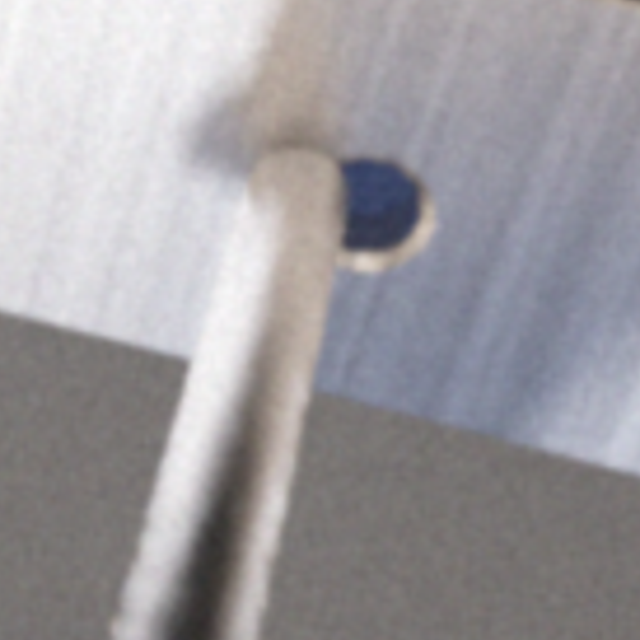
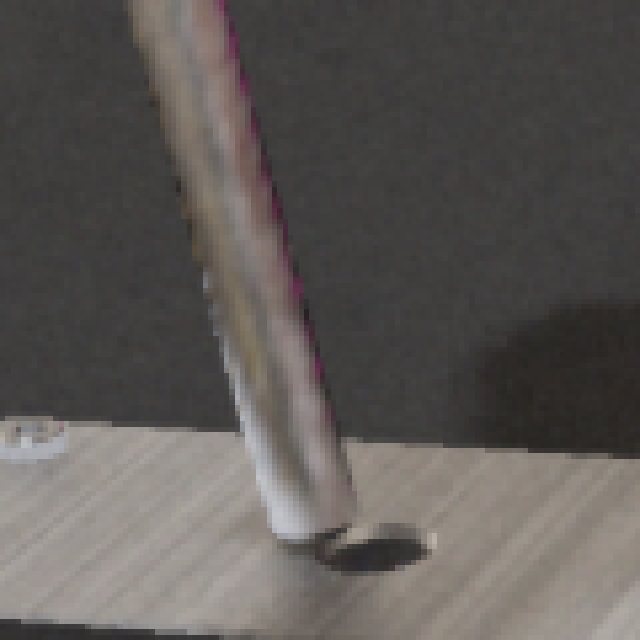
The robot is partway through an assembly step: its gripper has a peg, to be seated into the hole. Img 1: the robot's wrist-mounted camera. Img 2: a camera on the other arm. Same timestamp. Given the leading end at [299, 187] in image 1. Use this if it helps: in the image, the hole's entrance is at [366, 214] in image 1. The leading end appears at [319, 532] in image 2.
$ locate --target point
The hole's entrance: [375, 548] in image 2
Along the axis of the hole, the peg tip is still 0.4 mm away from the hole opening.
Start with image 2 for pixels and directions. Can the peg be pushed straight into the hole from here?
No. Swing the peg's rear end 5° right and 5° to the near side, pivoting on its leading end. Shift the peg 3.5 mm right and 2.9 mm to the near side. Then guide it straight in.
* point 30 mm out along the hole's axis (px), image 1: [375, 567]
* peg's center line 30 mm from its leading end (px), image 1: [221, 495]
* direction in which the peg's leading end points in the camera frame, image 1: [0.19, -0.33, 0.92]
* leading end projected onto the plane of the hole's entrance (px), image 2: [320, 538]
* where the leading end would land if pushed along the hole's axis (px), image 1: [299, 183]
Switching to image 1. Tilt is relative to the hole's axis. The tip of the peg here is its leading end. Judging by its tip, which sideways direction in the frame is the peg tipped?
Right
